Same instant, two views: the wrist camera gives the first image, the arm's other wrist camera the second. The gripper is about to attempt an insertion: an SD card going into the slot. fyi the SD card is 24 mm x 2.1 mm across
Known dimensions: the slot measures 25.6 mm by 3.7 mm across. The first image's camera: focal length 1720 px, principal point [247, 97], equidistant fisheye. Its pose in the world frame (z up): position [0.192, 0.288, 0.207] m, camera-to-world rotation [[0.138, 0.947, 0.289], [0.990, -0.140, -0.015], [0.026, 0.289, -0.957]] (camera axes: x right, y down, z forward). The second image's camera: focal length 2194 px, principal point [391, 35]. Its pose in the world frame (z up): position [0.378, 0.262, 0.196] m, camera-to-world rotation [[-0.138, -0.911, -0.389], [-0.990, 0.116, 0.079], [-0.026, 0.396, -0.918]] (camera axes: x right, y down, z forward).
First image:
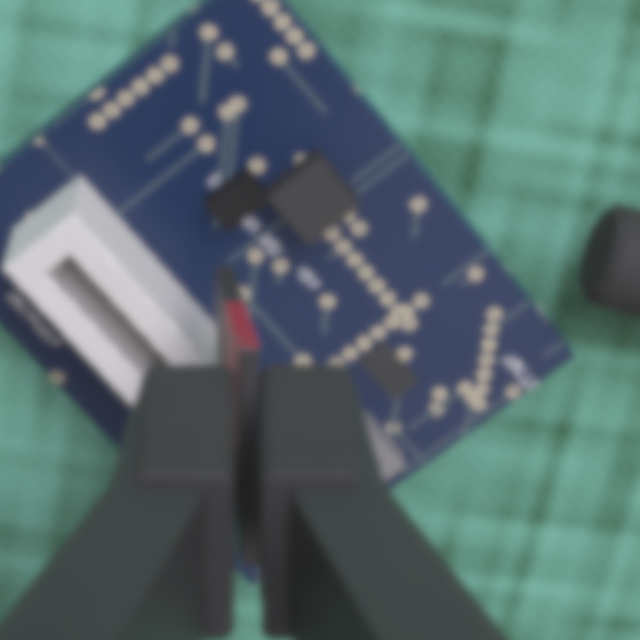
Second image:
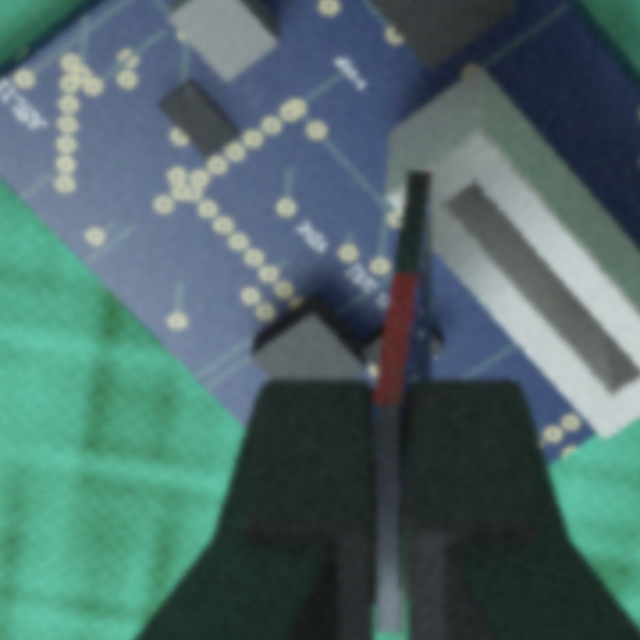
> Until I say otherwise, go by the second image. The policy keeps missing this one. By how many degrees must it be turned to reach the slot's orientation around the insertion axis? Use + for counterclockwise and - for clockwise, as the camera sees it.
39°
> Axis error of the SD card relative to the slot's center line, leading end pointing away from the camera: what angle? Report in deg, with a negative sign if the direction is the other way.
-7
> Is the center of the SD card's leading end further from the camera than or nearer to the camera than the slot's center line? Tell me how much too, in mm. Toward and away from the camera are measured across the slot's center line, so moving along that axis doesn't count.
2 mm nearer
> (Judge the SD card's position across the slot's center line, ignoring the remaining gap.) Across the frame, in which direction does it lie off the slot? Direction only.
left
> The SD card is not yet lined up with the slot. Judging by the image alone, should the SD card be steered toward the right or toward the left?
Toward the right
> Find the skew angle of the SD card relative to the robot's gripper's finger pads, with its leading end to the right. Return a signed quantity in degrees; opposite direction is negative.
+5
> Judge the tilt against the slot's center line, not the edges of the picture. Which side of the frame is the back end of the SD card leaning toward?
Left
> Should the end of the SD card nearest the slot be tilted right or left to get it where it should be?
left
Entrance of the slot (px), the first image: [128, 341]
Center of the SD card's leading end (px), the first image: [224, 362]
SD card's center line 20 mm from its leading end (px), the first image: [239, 420]
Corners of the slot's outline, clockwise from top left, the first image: [46, 274], [69, 255], [208, 406], [185, 423]
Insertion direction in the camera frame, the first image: [-0.03, -0.29, 0.96]
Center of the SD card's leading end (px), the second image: [420, 278]
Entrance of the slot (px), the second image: [545, 290]
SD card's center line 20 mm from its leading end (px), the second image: [401, 423]
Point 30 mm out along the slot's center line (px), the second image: [559, 480]
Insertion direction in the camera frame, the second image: [0.03, -0.40, 0.92]
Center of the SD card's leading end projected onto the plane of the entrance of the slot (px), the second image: [420, 269]
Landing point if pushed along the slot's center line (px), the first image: [224, 356]
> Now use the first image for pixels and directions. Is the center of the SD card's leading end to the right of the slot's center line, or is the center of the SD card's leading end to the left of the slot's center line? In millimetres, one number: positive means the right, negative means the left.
+12
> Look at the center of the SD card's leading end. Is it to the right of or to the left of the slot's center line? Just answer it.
Right
